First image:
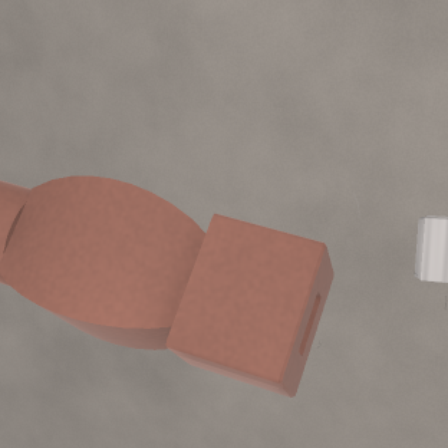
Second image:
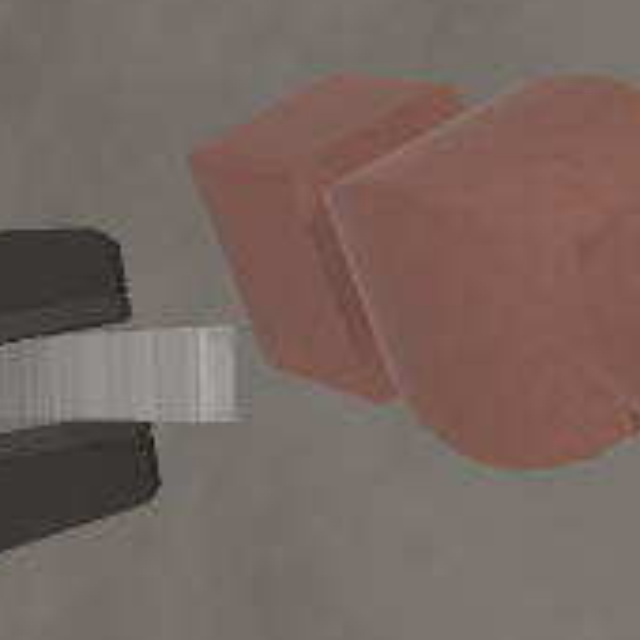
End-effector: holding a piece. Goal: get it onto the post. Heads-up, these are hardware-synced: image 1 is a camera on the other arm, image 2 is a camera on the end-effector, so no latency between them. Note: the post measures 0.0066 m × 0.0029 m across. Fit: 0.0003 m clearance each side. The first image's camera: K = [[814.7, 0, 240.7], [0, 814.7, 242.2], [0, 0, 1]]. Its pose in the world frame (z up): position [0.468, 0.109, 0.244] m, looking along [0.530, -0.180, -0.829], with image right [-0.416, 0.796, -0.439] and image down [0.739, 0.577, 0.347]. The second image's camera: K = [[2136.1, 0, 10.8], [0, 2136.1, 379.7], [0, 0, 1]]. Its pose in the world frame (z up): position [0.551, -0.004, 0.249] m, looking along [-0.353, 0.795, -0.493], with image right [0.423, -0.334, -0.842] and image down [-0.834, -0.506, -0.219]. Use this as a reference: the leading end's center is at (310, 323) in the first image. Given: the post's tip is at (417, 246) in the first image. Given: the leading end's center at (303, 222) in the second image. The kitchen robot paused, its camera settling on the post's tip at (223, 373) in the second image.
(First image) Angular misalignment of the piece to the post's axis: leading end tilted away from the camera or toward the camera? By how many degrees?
away, 3°
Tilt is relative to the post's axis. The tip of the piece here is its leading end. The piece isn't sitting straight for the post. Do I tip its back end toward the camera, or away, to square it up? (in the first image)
Away
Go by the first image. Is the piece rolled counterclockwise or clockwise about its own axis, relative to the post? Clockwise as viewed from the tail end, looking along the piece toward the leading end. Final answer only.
counterclockwise
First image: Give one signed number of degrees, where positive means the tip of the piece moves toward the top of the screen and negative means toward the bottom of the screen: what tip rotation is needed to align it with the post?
10
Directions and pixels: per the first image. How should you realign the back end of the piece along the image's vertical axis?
Tilt it down
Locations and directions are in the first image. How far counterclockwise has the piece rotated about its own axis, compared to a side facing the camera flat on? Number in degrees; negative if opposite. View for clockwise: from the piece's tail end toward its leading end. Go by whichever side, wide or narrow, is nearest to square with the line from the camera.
+11
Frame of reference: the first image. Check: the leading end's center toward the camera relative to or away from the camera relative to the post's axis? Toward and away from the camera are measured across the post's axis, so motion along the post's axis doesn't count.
away
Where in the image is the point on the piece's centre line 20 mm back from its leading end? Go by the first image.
(148, 275)
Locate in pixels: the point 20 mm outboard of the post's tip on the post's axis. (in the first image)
(236, 231)
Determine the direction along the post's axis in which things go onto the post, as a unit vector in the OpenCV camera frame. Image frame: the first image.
[0.95, 0.08, -0.31]
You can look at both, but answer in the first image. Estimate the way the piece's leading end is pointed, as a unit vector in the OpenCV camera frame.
[0.93, 0.26, -0.27]
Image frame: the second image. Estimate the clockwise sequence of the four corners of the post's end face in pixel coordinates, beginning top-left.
(207, 329), (237, 329), (240, 417), (209, 418)
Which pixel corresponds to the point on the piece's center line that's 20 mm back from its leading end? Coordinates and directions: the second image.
(483, 259)
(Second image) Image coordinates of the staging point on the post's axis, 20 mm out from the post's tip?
(382, 370)
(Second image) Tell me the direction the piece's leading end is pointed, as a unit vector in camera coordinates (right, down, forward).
[-0.37, -0.17, 0.91]
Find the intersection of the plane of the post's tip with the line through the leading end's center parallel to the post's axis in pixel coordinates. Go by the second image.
(221, 234)
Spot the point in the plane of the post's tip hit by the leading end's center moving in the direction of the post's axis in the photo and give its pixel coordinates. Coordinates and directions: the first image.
(410, 335)
